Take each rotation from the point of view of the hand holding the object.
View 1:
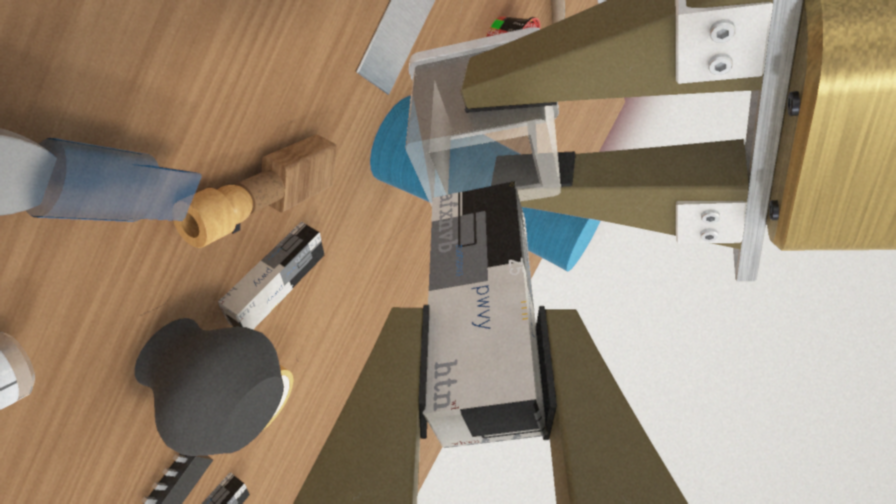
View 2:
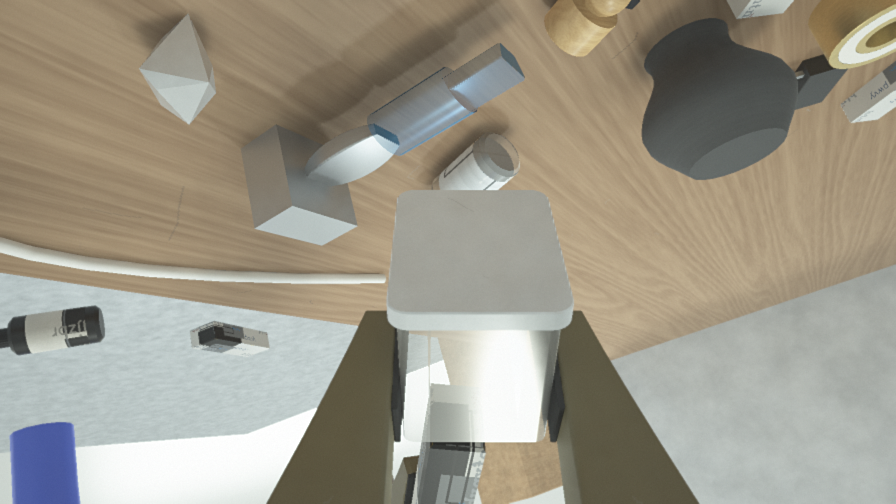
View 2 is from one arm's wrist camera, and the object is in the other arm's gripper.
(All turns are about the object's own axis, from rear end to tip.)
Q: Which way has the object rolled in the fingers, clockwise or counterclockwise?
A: Counterclockwise
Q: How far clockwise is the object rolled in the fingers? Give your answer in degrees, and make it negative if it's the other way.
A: -15.5
